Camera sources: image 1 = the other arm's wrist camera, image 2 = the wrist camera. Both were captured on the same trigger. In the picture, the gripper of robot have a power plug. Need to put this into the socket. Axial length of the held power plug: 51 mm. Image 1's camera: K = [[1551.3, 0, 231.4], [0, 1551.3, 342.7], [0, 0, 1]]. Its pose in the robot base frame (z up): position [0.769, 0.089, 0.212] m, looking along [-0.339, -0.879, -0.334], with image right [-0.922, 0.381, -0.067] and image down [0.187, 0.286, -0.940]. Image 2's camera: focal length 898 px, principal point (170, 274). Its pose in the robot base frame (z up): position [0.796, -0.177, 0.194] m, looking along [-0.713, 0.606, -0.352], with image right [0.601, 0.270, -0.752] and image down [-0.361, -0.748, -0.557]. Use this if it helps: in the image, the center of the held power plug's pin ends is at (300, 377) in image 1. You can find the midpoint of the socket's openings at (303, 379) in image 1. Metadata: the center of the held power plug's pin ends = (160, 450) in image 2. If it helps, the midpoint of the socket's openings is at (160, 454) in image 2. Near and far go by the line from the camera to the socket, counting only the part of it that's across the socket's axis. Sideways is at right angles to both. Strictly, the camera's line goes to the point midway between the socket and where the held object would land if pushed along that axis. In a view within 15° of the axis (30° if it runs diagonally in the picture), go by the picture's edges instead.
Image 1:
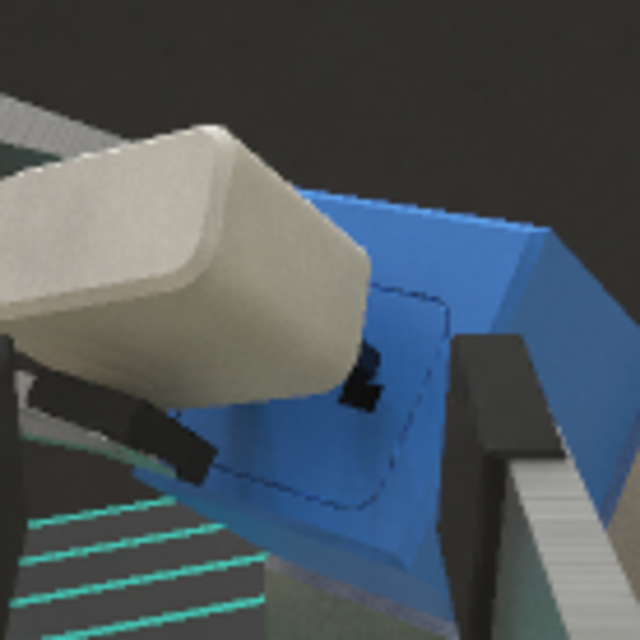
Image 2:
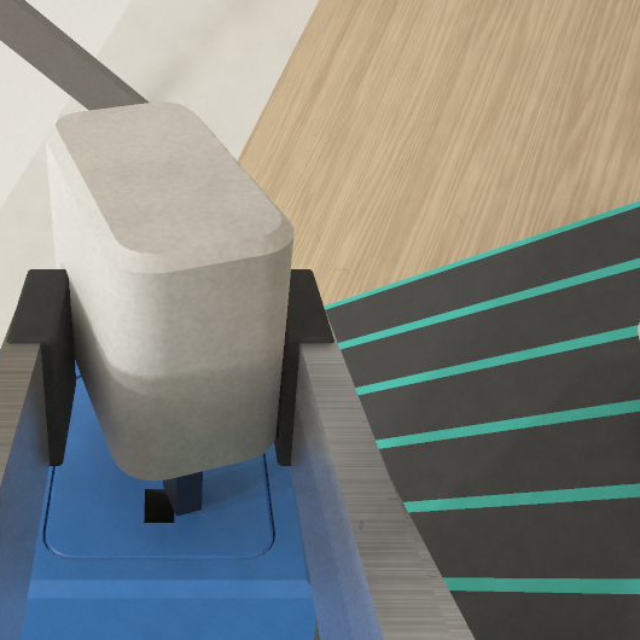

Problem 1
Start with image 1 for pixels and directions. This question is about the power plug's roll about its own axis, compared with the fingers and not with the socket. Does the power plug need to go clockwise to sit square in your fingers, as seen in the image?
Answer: Yes

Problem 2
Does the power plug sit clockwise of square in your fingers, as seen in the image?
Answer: No

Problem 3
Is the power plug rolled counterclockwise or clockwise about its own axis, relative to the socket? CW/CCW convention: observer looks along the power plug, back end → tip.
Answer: counterclockwise

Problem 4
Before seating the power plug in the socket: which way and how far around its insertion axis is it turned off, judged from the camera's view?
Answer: counterclockwise 18.3°

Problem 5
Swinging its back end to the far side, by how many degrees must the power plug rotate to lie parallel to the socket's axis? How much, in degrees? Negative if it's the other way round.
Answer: -1.3

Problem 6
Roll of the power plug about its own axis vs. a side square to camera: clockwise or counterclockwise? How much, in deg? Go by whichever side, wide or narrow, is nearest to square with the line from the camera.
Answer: 34.4° counterclockwise
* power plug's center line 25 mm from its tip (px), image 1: (203, 307)
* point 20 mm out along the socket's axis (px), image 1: (229, 325)
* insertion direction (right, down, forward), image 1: [0.56, 0.40, 0.72]
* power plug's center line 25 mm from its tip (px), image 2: (159, 326)
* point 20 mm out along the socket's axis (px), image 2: (159, 355)
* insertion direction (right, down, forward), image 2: [0.00, 0.84, 0.53]
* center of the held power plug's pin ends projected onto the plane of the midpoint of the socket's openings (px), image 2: (160, 454)
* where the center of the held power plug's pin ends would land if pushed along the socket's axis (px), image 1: (303, 379)
